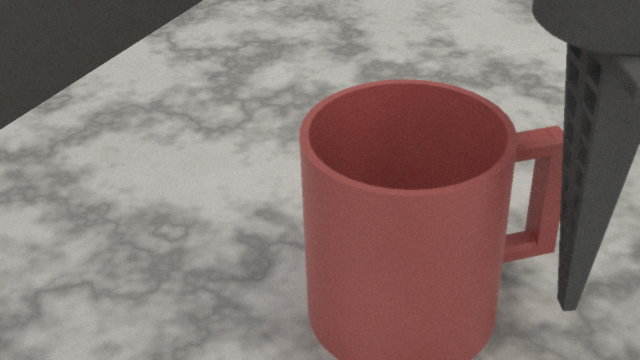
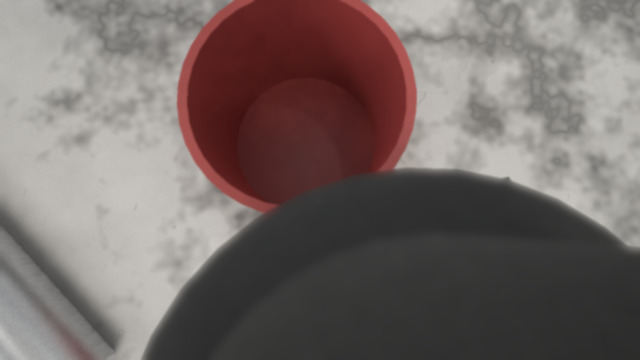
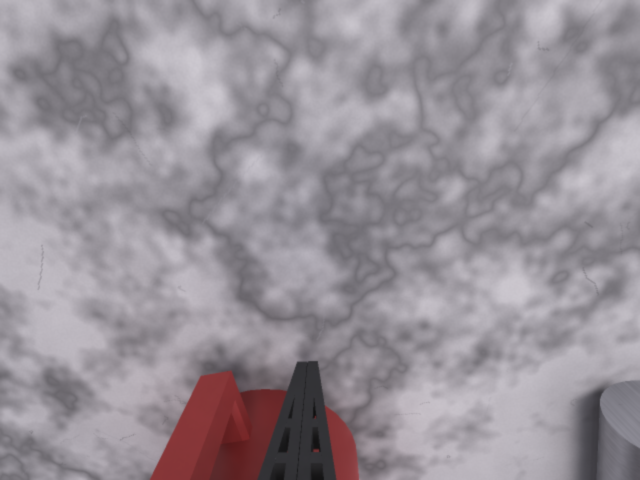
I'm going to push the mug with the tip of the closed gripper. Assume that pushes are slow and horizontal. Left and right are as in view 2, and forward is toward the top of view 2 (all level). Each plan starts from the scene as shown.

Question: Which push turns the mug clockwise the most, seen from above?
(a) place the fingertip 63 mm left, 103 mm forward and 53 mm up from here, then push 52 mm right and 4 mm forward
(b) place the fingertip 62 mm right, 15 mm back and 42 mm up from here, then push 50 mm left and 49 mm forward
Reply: (a)
